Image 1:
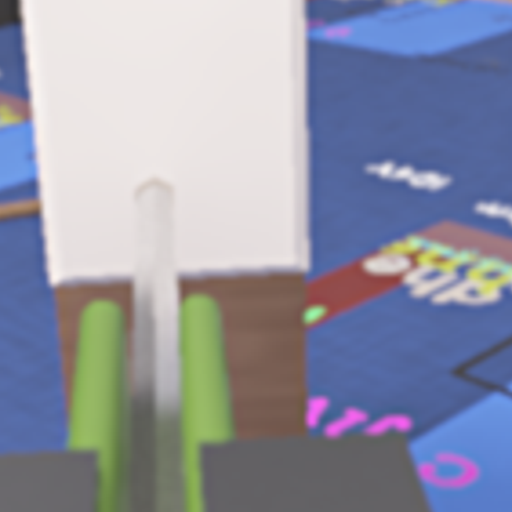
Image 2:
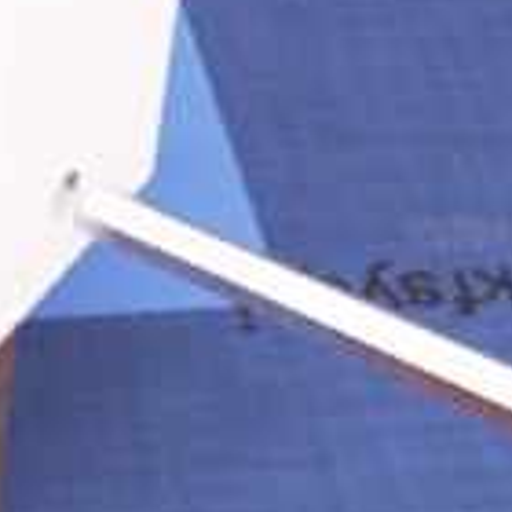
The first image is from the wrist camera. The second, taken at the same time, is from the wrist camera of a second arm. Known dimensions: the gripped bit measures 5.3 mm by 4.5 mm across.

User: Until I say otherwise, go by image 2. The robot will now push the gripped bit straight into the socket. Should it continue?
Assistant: Yes. It's lined up and straight, so guide it straight in.
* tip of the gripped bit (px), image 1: (155, 202)
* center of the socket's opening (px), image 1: (155, 197)
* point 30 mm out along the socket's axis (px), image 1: (156, 288)
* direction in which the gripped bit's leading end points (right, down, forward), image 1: [-0.03, -0.38, 0.92]
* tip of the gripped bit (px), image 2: (86, 204)
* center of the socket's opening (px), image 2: (64, 195)
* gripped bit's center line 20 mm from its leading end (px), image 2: (286, 295)
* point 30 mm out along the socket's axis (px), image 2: (368, 332)
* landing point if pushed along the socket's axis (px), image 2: (64, 195)
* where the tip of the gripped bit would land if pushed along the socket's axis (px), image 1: (155, 197)
